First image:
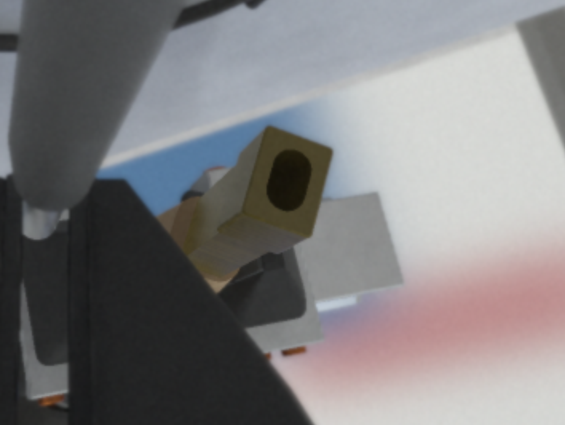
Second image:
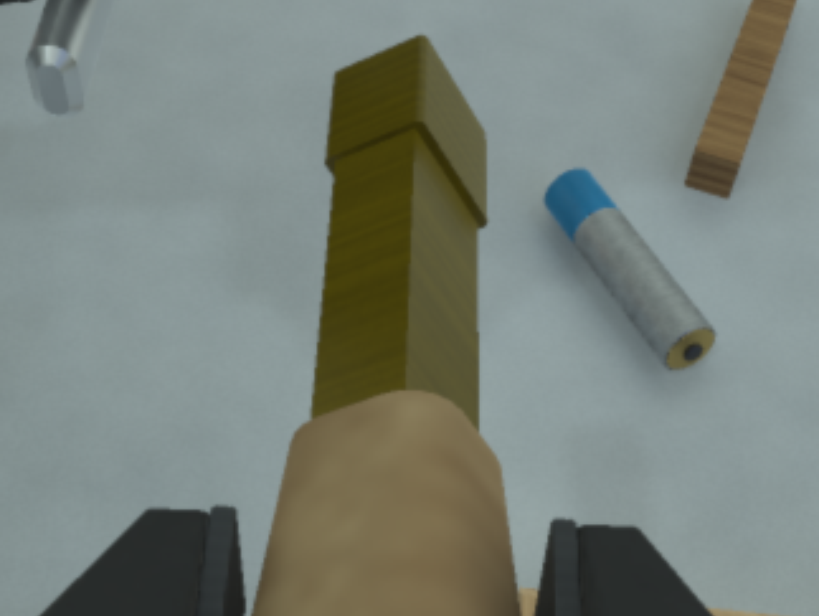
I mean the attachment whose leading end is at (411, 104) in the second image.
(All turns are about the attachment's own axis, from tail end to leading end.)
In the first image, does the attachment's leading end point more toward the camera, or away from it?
toward

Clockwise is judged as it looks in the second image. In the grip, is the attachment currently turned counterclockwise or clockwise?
counterclockwise

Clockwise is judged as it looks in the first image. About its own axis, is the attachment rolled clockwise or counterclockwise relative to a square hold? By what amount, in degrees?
30° clockwise

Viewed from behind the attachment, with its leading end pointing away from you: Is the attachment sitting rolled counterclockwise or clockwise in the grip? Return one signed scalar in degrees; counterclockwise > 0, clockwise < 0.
30

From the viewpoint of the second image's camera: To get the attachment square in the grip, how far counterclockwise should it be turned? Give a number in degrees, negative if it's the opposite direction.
-30
